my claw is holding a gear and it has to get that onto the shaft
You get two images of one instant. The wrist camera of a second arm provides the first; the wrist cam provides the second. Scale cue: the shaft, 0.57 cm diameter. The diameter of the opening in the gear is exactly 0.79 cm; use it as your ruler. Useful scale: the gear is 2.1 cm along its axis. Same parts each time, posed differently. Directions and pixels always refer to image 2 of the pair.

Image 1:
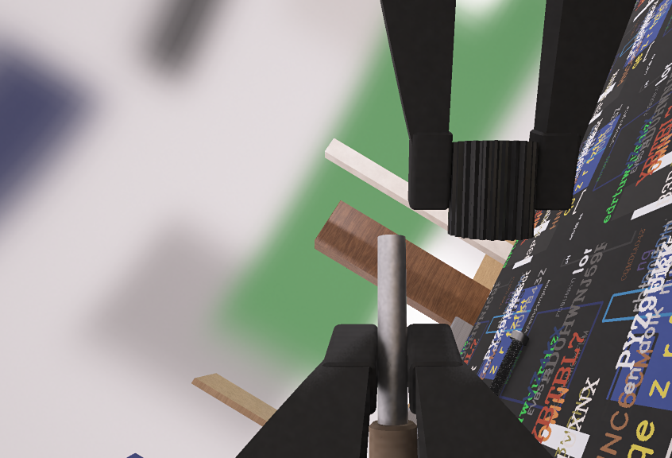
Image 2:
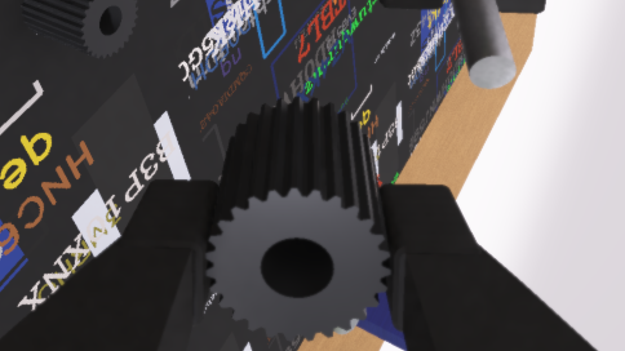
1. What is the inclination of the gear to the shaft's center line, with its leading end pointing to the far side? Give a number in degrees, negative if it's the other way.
20
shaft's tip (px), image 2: (492,72)

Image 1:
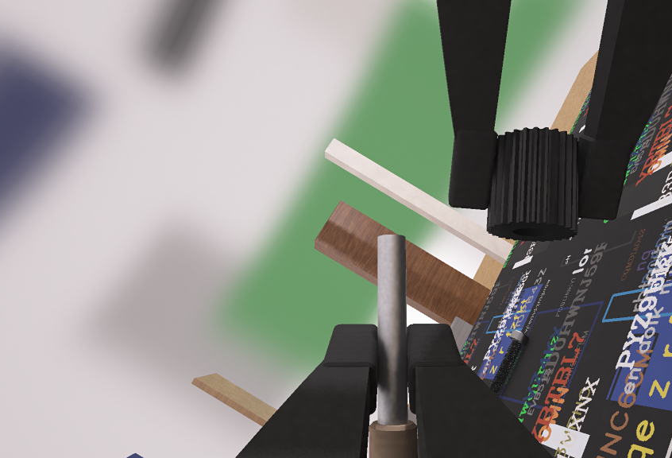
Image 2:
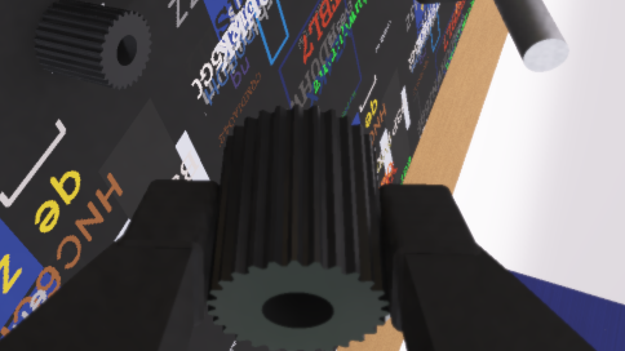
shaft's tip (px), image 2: (546,55)

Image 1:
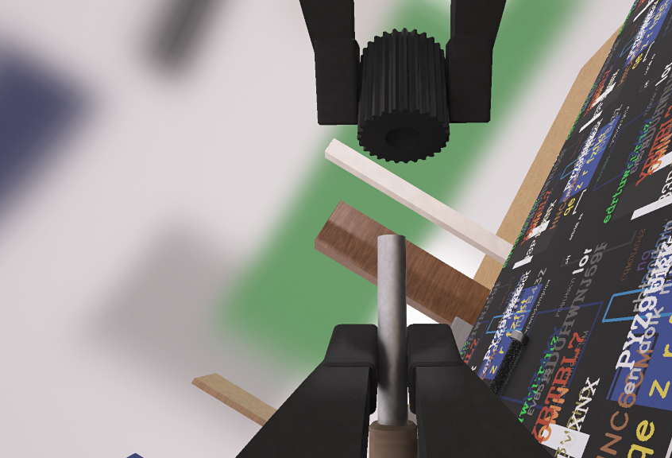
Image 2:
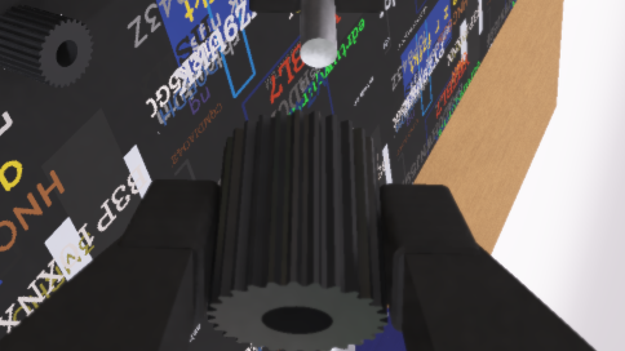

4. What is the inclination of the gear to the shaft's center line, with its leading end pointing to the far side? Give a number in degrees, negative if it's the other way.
-11
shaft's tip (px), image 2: (318,53)

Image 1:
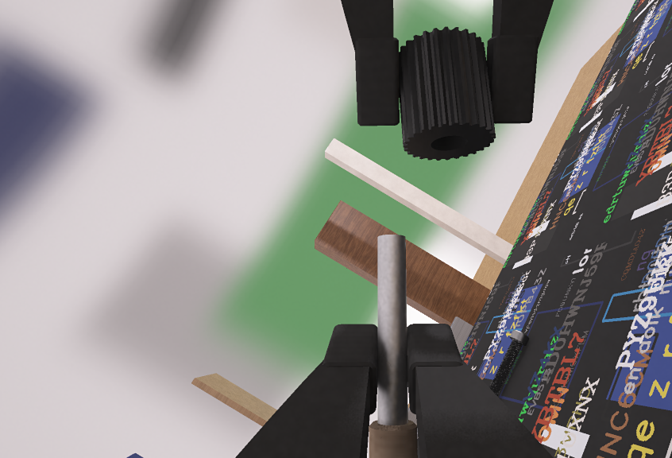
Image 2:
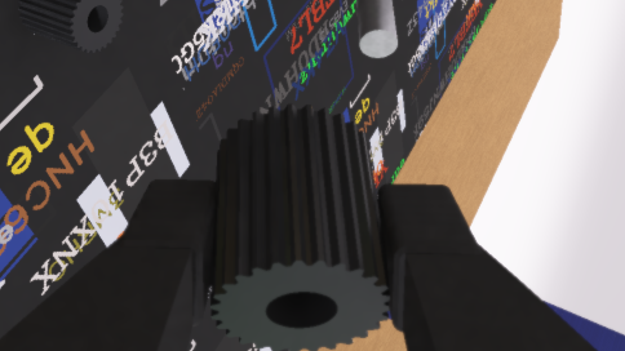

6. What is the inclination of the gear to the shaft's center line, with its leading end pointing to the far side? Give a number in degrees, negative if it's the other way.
0
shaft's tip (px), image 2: (378,44)

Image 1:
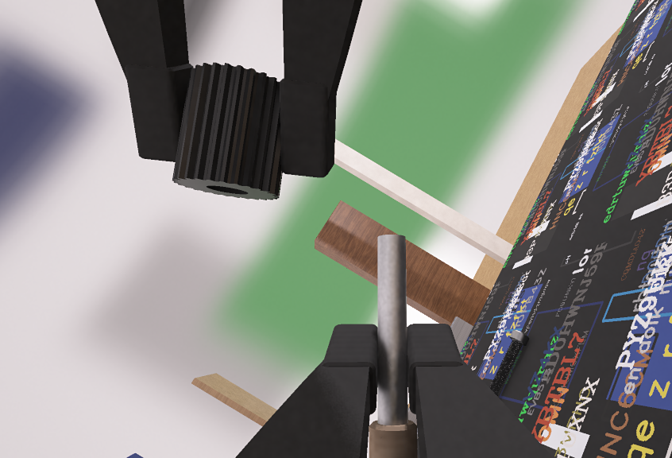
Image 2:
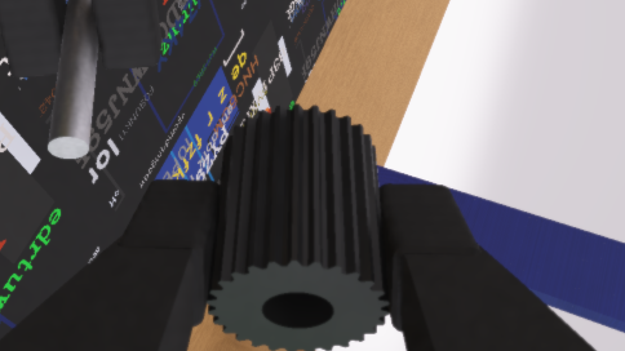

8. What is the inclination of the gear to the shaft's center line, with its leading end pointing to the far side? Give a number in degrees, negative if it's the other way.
6
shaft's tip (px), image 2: (68,148)

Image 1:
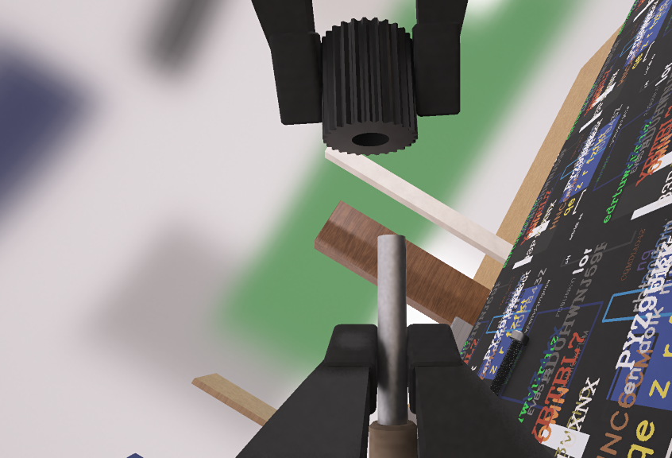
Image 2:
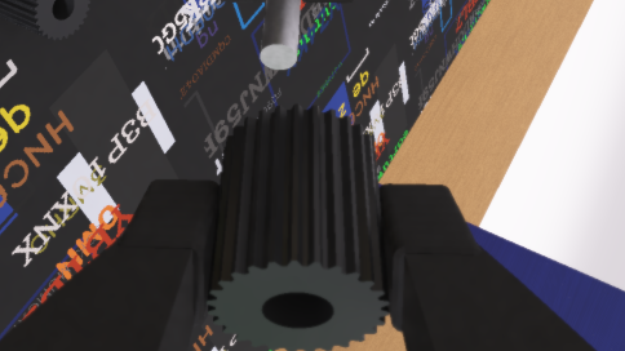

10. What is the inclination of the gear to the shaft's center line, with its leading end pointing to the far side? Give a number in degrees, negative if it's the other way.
3
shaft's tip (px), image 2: (278,57)
